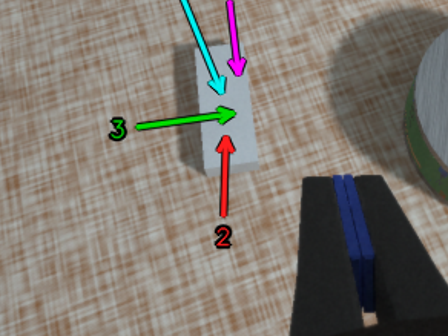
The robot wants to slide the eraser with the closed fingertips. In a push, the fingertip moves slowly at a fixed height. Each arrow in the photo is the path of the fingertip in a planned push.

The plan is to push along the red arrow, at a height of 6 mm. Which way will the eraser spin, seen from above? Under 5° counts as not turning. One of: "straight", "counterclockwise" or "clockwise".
straight

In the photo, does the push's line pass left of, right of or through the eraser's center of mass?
Through it

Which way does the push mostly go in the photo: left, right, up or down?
up

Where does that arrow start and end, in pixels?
From [223, 215] to [226, 138]
